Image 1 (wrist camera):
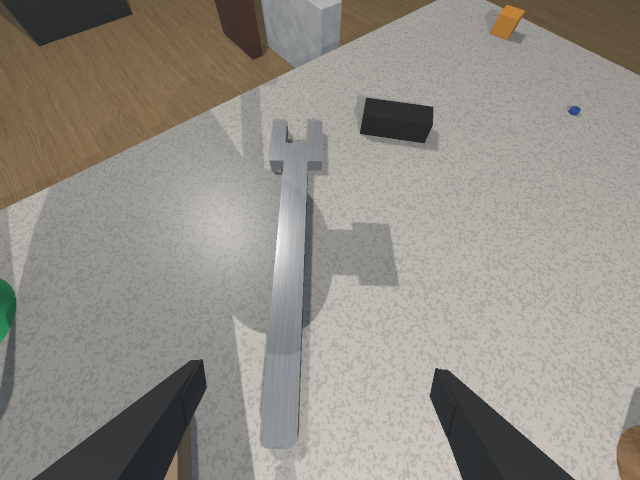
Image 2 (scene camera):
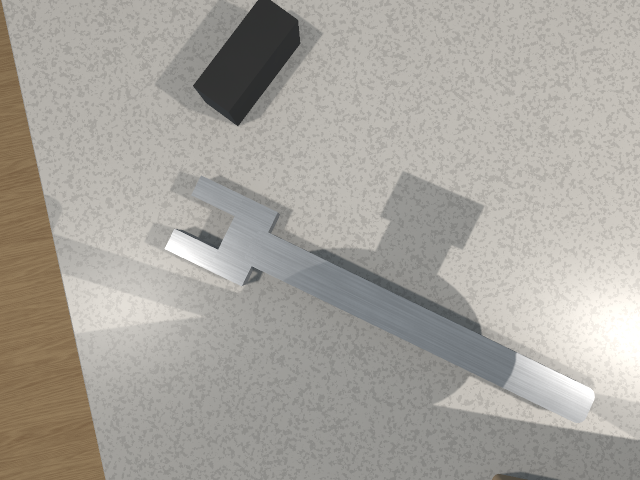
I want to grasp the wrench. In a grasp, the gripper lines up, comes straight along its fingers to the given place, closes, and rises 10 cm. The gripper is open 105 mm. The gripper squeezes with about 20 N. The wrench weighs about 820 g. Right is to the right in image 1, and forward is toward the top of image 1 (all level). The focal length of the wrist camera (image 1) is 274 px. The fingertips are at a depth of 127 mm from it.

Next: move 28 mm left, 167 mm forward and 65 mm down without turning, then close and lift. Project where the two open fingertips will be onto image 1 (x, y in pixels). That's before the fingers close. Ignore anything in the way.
(233, 176) and (345, 179)

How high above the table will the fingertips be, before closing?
14 mm

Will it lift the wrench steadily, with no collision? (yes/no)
no
